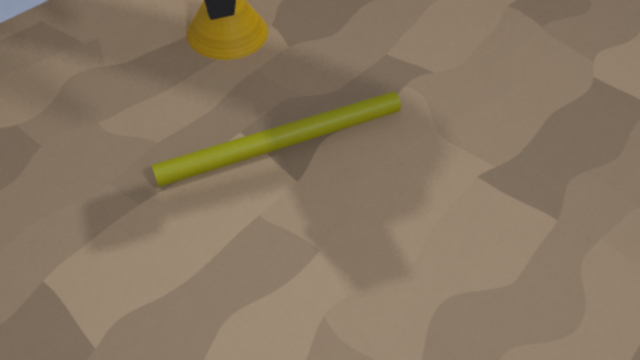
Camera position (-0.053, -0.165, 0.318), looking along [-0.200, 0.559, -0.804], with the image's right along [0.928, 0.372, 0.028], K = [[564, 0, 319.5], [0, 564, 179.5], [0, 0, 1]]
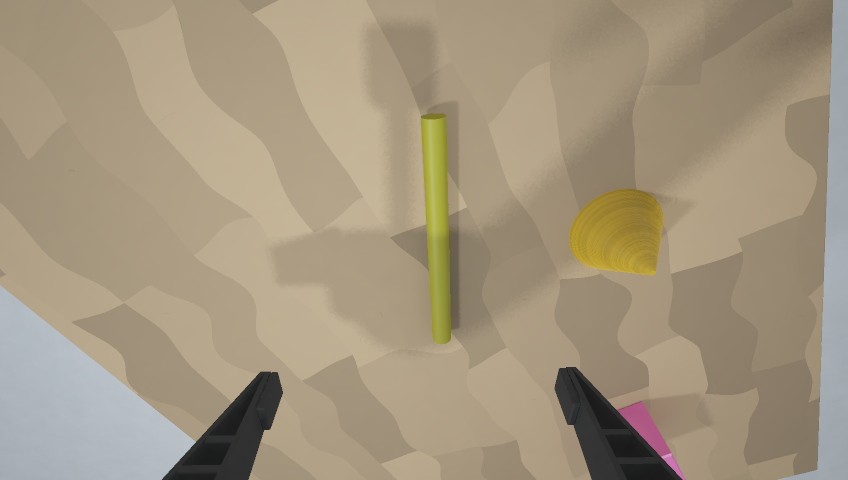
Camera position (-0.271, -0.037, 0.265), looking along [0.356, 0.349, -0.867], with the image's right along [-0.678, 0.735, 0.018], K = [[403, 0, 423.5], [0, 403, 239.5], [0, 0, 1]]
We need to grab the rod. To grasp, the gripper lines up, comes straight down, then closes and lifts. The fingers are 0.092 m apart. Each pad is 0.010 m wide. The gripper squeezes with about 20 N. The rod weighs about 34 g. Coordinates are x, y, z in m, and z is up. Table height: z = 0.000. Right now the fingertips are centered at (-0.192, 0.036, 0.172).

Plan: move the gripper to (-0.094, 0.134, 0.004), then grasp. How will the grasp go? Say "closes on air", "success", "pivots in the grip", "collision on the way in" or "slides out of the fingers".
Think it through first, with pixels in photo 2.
Open fingertips: (372, 336) and (478, 335)
Their height above the table: 0.004 m
Way in: clear.
The fingers overlap it by 0.012 m from their tips.
Width at the pads: 0.015 m
Once gripped, the pads press on it head-on.
Weight: about 34 g
Center of mass: (438, 244), 0.092 m horizontally from the middle of where it's gripped
The pads can hold that.
Answer: success

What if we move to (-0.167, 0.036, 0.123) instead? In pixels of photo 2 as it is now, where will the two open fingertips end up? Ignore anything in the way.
(282, 324) and (482, 321)

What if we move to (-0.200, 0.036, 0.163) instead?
(301, 349) and (567, 345)

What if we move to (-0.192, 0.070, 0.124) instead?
(374, 332) and (570, 330)

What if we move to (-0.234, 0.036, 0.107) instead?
(377, 211) and (587, 210)

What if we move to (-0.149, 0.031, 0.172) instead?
(204, 436) and (455, 432)

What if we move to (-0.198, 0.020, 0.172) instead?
(247, 347) and (540, 343)

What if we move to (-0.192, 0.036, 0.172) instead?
(281, 381) and (556, 377)

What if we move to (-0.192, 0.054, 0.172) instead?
(326, 406) and (588, 402)
